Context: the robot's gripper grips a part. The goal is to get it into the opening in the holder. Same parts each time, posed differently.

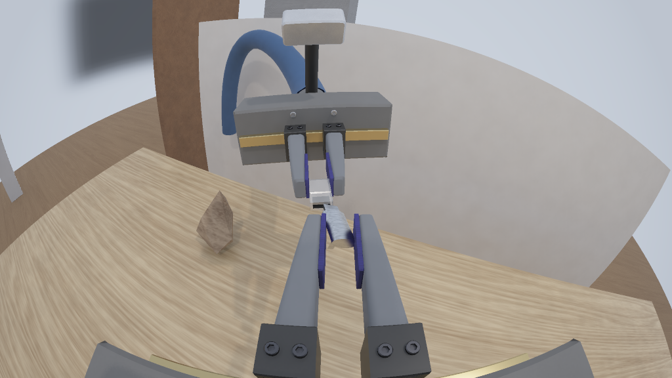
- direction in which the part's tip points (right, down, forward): [-0.25, -0.55, 0.80]

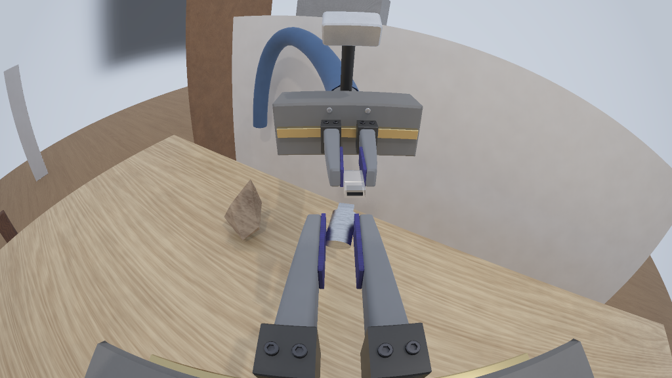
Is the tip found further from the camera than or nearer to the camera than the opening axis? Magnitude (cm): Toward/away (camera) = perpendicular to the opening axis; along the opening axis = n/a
nearer, 0.36 cm
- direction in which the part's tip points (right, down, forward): [0.19, -0.60, 0.78]

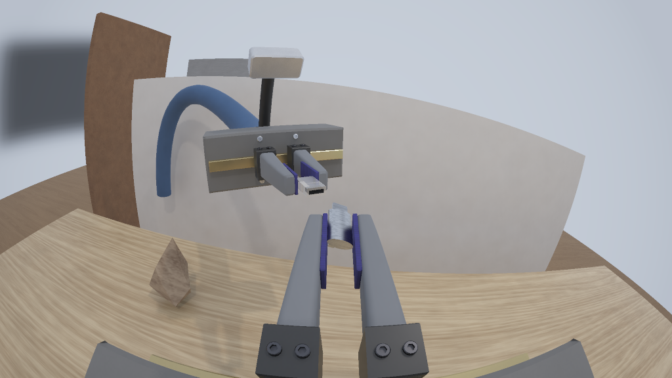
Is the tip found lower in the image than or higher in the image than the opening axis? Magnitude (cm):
lower, 0.19 cm
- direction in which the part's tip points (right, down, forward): [0.00, -0.57, 0.82]

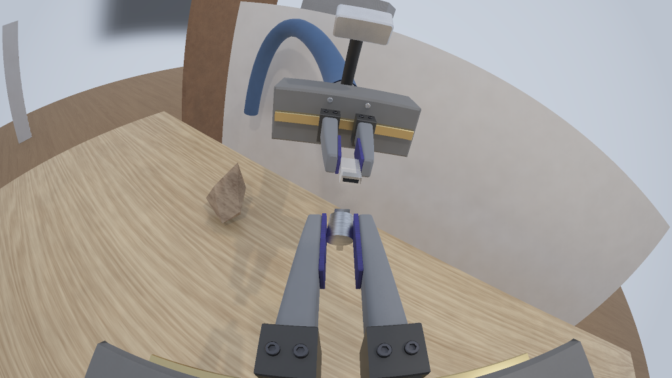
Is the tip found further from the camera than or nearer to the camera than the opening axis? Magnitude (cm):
further, 0.64 cm
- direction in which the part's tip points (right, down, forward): [0.08, -0.41, 0.91]
